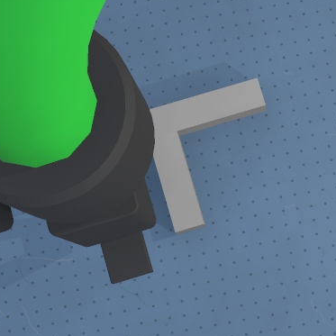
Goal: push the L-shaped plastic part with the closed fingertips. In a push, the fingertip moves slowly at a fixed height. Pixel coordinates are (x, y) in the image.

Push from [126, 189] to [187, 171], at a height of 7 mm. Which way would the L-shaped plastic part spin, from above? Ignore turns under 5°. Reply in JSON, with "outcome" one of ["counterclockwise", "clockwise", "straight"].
{"outcome": "counterclockwise"}
